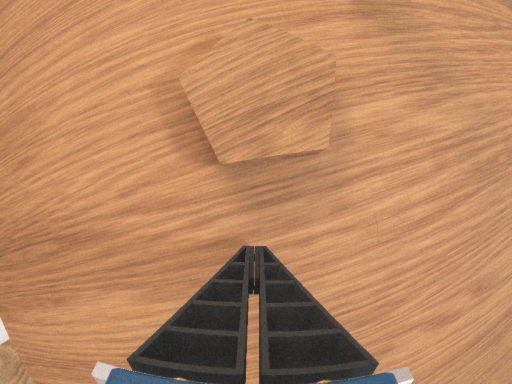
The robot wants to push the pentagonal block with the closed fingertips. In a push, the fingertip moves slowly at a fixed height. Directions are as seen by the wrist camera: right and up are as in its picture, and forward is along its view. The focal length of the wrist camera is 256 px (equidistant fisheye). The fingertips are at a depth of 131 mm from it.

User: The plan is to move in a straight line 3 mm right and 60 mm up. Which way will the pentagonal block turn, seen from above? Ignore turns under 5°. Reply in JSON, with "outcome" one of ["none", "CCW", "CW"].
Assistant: {"outcome": "none"}

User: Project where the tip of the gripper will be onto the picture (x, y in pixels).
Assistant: (260, 138)
